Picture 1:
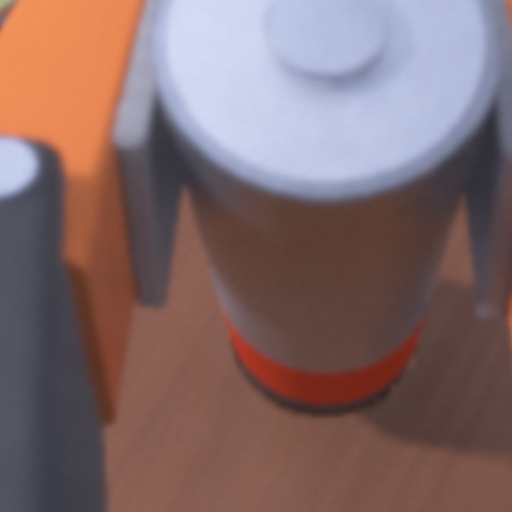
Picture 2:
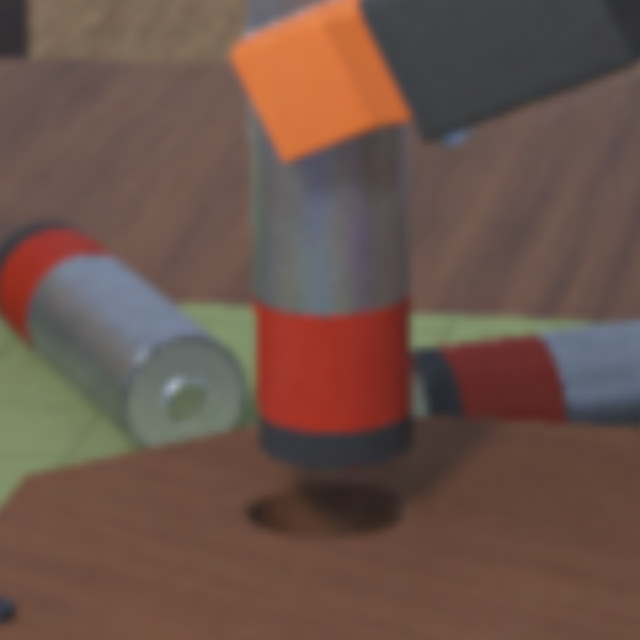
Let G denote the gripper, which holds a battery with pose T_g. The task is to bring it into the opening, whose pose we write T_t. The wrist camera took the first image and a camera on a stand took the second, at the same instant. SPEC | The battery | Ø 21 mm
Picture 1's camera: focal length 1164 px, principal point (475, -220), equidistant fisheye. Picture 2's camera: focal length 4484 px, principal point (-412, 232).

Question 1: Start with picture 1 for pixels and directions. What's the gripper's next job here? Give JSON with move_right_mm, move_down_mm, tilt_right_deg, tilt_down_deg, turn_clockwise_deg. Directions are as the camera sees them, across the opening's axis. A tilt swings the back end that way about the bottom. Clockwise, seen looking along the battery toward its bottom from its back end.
{"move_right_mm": 0.0, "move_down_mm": -1.4, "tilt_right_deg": 0, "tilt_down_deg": 0, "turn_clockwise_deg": 0}
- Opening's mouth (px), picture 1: (325, 330)
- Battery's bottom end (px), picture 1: (324, 323)
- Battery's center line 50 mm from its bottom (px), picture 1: (324, 159)
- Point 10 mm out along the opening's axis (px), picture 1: (325, 310)
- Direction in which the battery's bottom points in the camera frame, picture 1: [-0.11, 0.65, 0.75]
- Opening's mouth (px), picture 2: (326, 509)
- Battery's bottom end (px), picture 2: (335, 445)
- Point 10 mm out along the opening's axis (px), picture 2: (325, 440)
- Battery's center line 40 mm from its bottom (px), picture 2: (328, 164)
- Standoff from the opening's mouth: 0.94 cm
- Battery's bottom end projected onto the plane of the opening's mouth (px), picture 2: (337, 509)
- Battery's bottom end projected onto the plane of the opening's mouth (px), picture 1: (324, 341)
